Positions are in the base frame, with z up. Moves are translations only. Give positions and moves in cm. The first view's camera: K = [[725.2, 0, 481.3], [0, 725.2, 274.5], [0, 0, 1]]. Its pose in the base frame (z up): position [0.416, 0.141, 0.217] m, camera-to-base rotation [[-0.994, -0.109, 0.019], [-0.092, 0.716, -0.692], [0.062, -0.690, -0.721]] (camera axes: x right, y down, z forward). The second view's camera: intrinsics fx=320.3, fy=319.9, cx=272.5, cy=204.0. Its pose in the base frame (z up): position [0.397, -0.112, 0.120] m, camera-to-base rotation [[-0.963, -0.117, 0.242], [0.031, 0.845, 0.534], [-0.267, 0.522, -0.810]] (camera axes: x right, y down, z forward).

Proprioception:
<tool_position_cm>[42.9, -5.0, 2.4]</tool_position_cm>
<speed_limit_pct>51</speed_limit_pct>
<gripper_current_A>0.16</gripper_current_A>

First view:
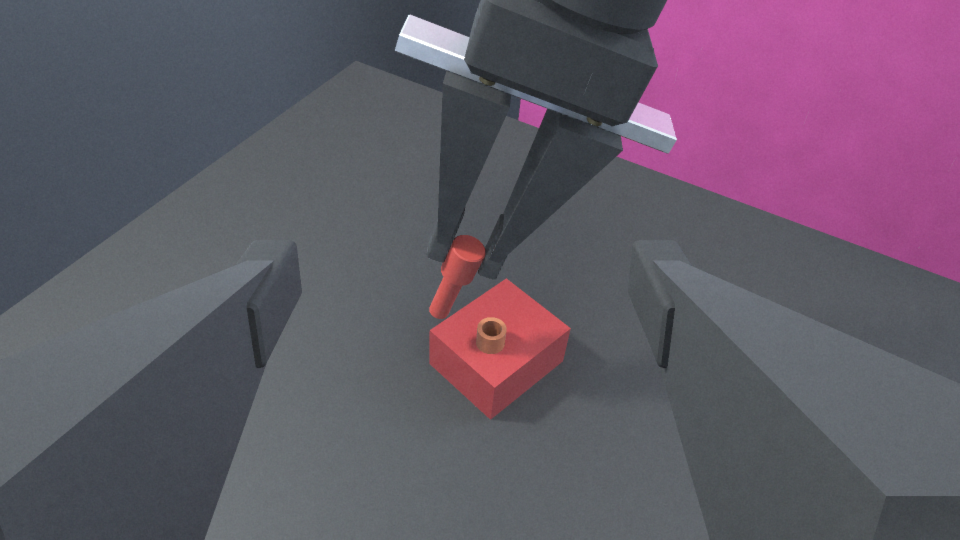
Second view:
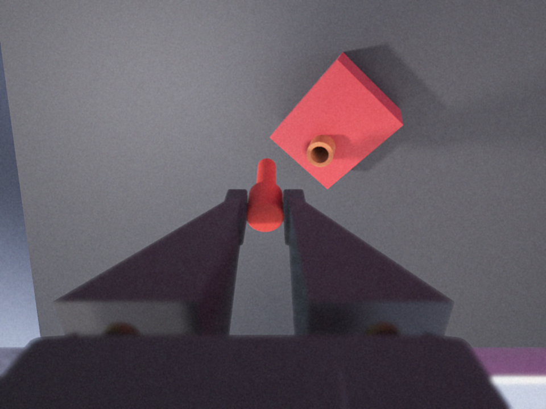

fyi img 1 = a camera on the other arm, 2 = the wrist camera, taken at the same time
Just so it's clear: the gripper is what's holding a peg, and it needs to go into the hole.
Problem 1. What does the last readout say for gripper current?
0.16 A
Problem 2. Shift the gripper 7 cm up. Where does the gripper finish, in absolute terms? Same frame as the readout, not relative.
[42.9, -5.0, 9.4]
